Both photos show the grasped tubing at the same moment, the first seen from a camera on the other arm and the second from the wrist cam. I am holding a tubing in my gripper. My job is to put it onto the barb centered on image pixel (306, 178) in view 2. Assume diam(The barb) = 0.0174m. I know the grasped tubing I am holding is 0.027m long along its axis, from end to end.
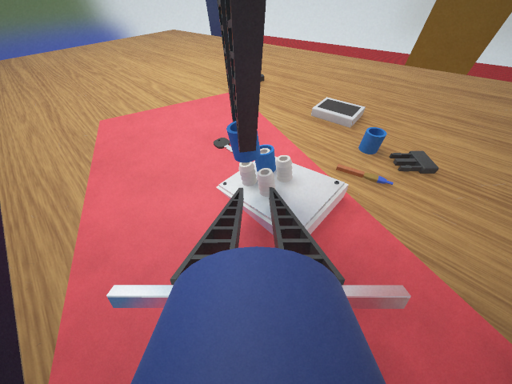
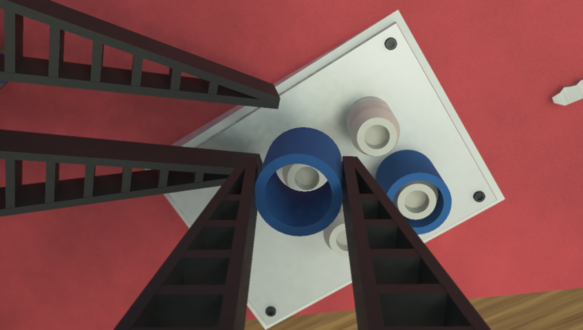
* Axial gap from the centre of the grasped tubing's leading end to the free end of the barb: 23.6 mm
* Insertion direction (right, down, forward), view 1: [0.16, 0.74, 0.65]
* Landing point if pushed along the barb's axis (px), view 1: [251, 176]
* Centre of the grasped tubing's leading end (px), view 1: [247, 154]
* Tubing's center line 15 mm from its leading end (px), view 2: [300, 180]
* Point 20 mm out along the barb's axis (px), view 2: [307, 200]
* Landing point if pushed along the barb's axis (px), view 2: [303, 141]
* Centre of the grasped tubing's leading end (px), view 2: [303, 164]
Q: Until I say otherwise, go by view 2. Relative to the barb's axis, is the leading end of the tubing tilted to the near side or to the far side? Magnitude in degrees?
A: 0 degrees
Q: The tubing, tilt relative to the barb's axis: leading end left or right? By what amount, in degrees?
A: Right, 4 degrees
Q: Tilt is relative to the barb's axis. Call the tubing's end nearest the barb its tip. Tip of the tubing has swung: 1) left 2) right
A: 2
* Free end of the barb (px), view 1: [264, 172]
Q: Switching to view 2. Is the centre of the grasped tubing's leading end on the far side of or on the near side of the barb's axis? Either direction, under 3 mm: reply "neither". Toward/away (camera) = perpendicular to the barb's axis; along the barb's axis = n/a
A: Near side
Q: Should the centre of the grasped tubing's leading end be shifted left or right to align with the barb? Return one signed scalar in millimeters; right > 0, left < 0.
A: 0.8
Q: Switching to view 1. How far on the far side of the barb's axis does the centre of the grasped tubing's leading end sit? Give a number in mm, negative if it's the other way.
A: -2.9
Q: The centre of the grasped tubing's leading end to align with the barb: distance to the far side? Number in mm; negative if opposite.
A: 2.9
